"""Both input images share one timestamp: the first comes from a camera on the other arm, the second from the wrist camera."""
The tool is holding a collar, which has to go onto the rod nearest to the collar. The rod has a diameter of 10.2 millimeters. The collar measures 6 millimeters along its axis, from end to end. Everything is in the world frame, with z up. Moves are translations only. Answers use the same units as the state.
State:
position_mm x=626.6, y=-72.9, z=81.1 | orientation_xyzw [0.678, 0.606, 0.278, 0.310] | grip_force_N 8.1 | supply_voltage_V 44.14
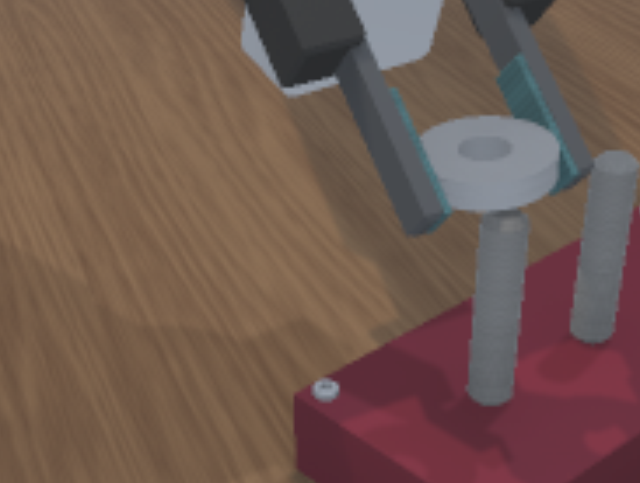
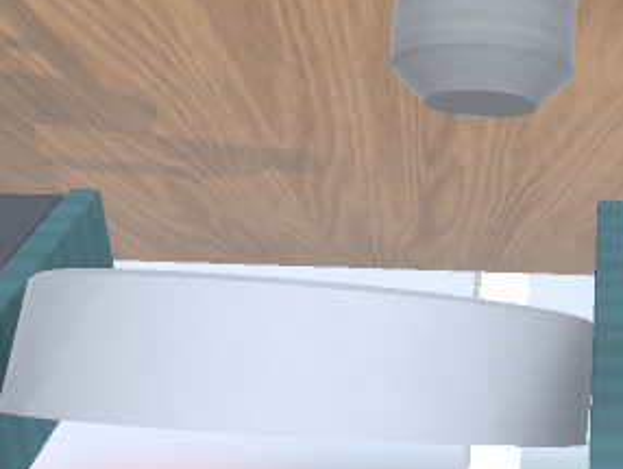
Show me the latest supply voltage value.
44.14 V
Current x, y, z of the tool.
x=626.6, y=-72.9, z=81.1
